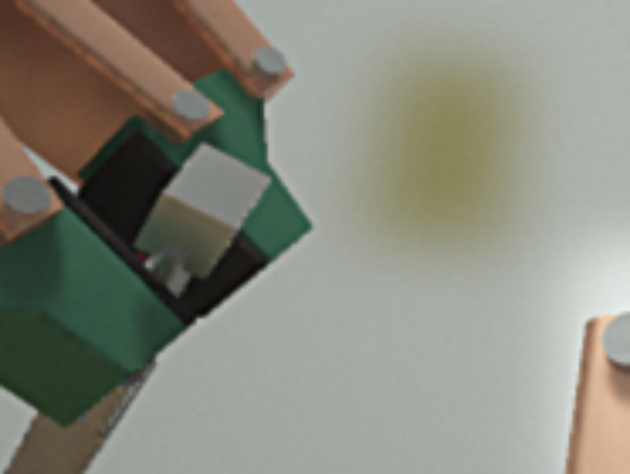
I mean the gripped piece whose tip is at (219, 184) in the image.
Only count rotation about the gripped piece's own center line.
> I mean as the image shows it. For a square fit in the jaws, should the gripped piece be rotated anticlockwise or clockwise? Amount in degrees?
Clockwise, 15.7°

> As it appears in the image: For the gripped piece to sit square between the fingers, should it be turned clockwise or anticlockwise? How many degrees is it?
Clockwise, 15.7°
